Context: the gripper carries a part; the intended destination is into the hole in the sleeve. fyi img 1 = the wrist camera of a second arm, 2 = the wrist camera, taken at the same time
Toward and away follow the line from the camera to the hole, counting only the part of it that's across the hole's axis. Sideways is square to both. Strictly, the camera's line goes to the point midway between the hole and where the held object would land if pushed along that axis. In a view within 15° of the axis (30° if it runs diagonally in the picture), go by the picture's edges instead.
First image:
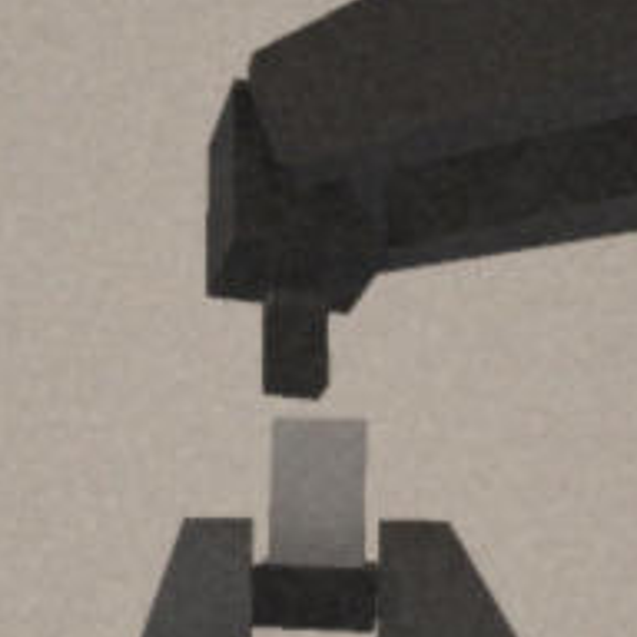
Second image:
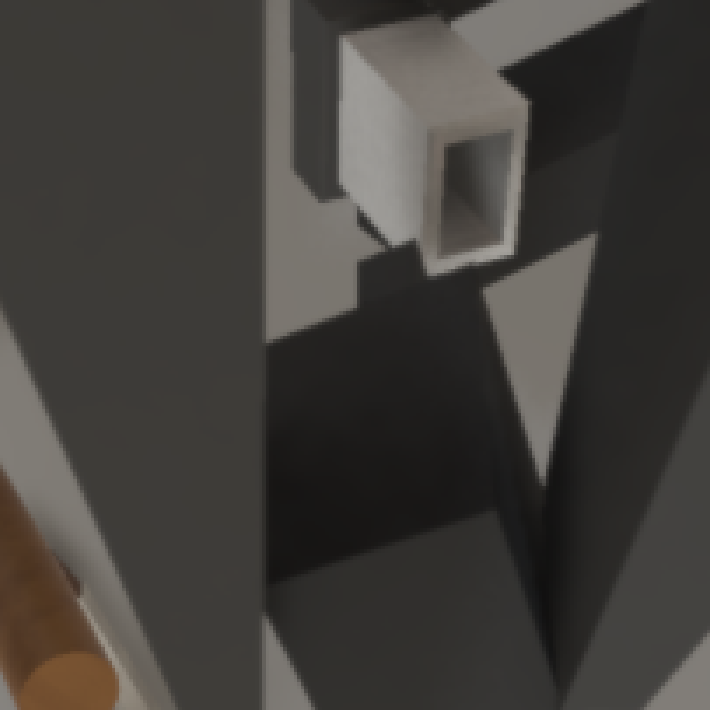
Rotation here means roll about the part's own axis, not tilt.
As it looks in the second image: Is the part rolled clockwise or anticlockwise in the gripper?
Anticlockwise

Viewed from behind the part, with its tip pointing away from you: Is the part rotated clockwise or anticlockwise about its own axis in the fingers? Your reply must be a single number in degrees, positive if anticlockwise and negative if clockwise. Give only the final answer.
22

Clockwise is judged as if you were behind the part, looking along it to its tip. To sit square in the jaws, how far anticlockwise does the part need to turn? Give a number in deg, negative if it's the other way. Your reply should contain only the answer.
-22

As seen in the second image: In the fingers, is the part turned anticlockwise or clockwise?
Anticlockwise

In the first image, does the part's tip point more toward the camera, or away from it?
Toward
